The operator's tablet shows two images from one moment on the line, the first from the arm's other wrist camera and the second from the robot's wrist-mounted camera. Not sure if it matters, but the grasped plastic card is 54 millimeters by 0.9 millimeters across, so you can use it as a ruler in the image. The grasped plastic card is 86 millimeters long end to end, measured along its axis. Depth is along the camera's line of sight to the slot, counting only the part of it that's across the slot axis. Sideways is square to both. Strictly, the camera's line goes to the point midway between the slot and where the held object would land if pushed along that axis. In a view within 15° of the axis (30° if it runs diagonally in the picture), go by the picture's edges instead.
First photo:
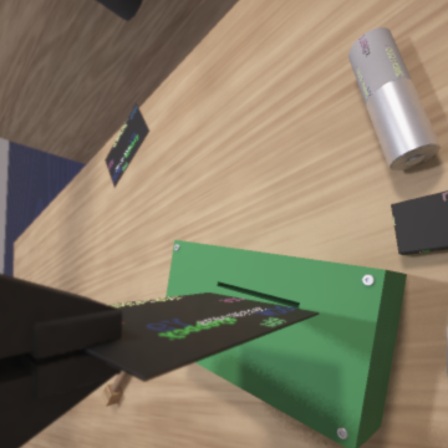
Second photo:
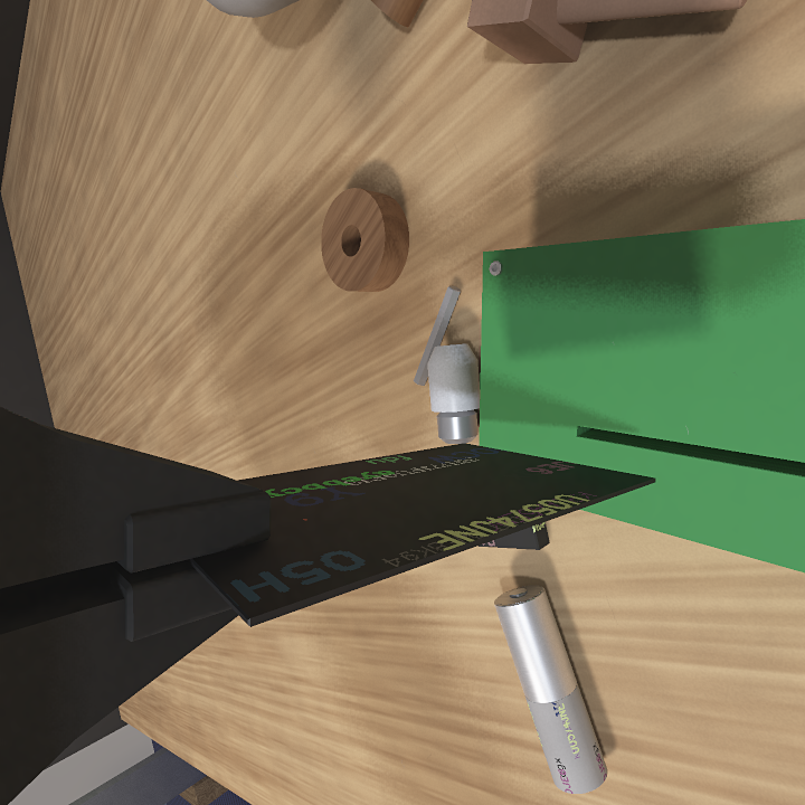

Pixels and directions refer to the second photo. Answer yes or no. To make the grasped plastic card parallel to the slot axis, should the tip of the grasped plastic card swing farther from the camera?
yes

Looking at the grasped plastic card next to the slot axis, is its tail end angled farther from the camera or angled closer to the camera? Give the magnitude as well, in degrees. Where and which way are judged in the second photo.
farther, 3°

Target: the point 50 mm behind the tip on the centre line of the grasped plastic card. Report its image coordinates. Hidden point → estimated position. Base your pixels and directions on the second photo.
(381, 495)

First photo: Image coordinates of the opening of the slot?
(253, 293)

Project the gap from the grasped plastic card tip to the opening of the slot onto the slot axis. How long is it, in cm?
2.83 cm

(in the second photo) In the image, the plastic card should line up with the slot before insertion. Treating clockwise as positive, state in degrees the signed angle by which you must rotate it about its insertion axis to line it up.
+4°

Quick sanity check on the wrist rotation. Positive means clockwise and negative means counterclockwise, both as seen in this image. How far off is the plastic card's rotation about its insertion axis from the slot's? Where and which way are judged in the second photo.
-4°

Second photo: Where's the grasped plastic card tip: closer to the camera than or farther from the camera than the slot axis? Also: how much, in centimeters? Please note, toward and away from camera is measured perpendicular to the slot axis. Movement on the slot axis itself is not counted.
farther, 1.89 cm

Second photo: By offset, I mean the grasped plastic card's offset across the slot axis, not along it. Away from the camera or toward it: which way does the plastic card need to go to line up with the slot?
toward

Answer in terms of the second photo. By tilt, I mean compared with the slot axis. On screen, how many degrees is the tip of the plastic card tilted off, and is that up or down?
7°, down

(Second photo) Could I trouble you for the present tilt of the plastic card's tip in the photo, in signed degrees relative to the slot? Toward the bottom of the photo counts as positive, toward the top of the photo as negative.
+7°

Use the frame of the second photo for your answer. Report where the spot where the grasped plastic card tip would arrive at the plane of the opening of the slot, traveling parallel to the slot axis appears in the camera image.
(593, 437)

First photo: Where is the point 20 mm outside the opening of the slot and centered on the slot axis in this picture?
(230, 293)

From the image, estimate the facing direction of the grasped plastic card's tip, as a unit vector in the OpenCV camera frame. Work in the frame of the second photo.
[0.77, -0.06, 0.63]

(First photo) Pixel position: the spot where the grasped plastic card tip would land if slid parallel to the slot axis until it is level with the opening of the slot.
(290, 301)

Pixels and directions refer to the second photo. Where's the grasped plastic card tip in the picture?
(544, 459)

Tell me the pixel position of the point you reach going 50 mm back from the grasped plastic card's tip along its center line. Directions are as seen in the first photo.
(178, 317)

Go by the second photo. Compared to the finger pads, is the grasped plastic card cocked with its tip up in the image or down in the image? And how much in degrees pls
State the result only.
up, 3°

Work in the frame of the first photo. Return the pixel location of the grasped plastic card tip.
(257, 301)

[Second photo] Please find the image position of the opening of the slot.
(682, 449)
